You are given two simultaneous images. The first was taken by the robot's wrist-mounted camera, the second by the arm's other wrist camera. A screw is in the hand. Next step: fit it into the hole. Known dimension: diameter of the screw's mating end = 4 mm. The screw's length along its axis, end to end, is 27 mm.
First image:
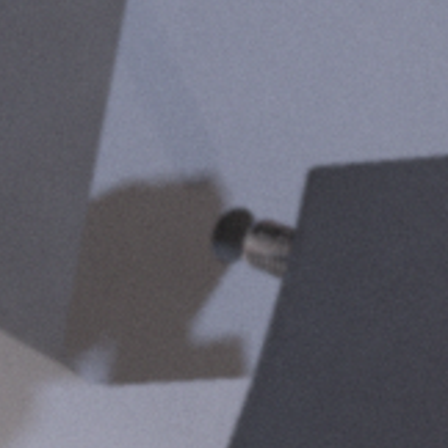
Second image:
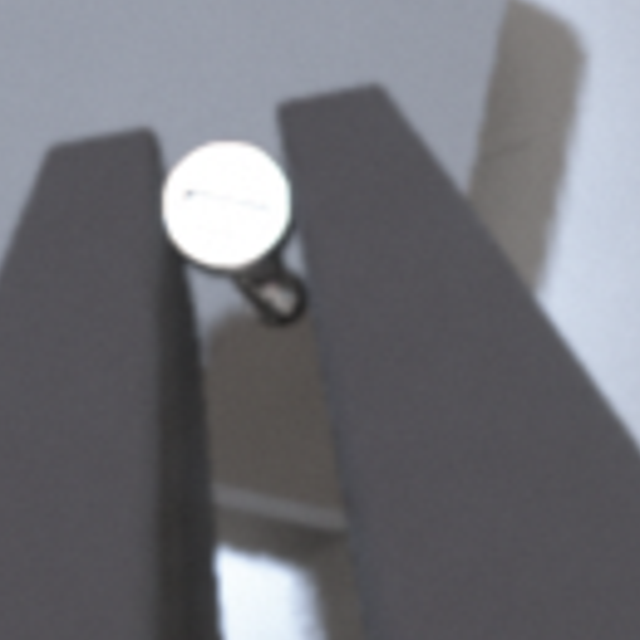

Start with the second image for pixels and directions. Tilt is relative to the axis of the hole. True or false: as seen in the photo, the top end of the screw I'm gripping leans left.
True
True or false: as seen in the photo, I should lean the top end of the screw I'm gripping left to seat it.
False
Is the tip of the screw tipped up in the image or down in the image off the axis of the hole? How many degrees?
0.3 degrees up
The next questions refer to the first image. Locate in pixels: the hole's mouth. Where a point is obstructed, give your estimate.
(234, 235)
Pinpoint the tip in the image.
(261, 243)
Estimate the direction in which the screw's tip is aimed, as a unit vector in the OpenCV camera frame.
[-0.66, -0.22, 0.72]
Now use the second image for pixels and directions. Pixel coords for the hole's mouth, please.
(278, 297)
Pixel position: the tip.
(268, 293)
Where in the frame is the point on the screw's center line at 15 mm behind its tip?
(247, 248)
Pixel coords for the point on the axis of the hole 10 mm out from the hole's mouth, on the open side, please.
(270, 268)
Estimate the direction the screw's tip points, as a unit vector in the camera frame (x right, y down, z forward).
[0.19, 0.29, 0.94]
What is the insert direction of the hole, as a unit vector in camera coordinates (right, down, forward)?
[0.16, 0.30, 0.94]
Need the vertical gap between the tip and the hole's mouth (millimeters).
3.5
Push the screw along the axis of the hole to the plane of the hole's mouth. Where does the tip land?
(271, 302)
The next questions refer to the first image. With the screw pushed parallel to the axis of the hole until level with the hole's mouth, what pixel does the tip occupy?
(230, 230)
